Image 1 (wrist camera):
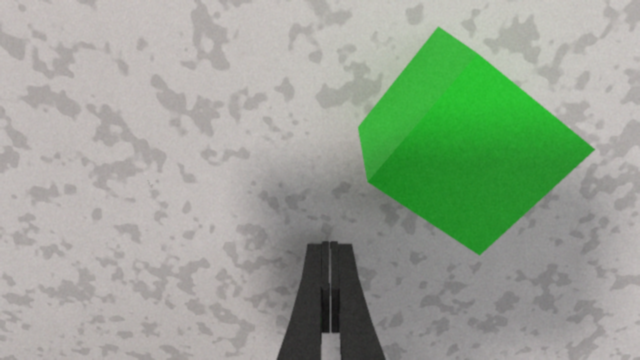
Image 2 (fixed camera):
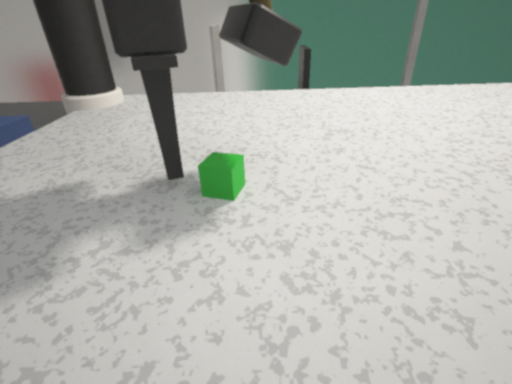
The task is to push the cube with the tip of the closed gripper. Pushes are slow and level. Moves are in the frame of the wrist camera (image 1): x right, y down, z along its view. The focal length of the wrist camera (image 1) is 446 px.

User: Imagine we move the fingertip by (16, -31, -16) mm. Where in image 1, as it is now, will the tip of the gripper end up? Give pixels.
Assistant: (414, 120)

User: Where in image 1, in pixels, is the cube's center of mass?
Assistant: (458, 136)

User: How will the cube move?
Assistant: It slides, and turns clockwise by about 30° (seen from above).
